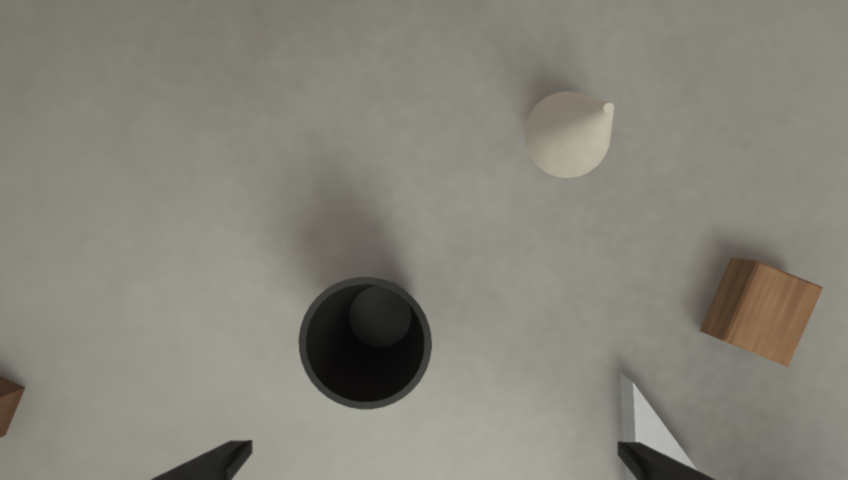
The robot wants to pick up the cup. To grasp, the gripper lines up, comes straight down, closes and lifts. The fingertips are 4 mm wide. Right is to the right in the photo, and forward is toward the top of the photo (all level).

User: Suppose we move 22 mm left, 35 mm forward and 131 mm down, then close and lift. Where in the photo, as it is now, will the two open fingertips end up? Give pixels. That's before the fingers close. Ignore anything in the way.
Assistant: (295, 279) and (492, 279)

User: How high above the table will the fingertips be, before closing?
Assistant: 40 mm

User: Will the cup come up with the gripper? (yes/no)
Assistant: no
